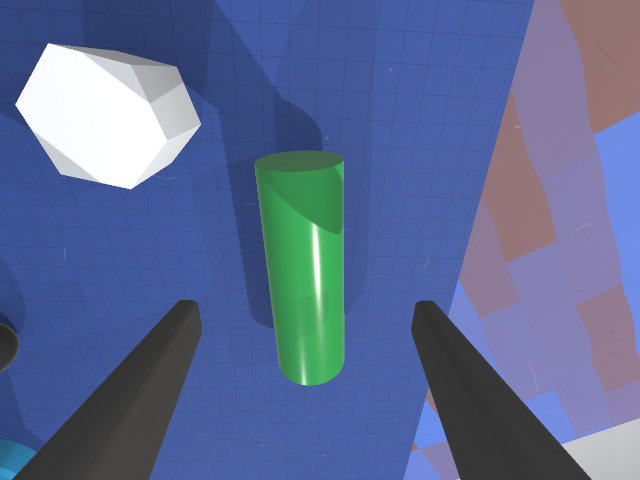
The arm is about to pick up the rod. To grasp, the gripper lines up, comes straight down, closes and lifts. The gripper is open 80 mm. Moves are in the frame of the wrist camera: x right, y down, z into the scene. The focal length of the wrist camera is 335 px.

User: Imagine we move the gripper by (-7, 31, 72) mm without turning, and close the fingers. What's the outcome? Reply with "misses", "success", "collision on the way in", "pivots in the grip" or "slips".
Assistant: success

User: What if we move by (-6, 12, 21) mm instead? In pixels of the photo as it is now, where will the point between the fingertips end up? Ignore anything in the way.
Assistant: (295, 332)

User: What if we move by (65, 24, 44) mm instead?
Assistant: (440, 343)
